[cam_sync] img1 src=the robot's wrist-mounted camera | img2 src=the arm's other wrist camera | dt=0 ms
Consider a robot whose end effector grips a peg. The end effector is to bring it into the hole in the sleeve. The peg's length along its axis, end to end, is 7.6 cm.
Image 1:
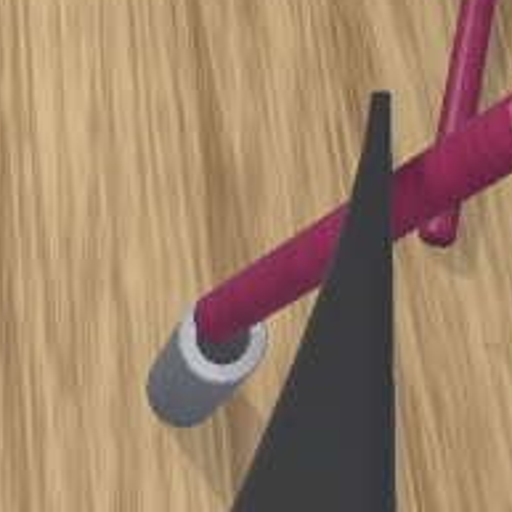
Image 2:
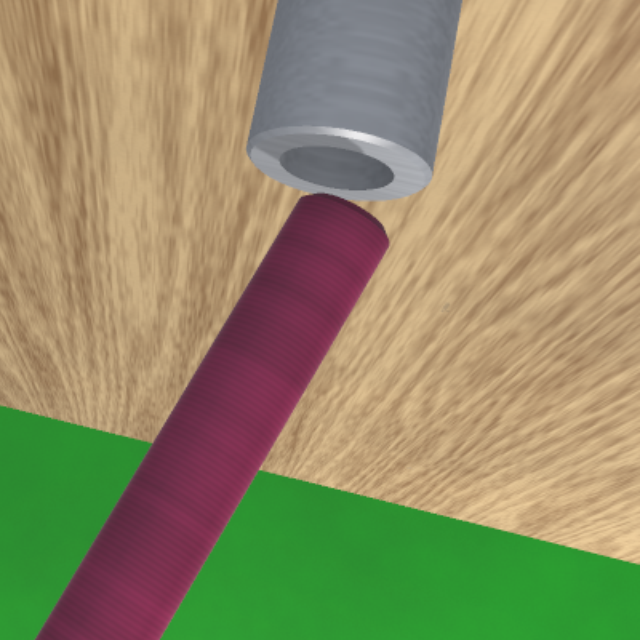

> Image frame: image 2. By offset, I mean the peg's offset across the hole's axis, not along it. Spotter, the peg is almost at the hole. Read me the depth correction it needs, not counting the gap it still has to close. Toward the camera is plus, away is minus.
+2.0 mm
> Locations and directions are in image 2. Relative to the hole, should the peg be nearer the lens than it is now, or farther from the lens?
Nearer
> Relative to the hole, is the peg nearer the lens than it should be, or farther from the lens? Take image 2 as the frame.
Farther
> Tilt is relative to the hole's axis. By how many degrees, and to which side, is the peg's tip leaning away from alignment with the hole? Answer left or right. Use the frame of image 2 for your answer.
18 degrees, right
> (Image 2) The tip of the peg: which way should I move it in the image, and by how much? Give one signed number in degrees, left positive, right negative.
18°
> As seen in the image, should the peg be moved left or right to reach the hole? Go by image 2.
Left
